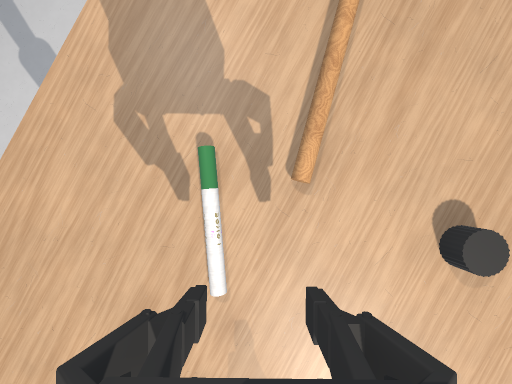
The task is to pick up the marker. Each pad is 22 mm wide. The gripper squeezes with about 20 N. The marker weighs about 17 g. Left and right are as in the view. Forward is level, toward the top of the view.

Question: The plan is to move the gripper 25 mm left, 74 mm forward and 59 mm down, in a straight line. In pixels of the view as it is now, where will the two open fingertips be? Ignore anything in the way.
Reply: (193, 191) and (264, 192)

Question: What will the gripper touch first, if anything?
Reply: Nothing
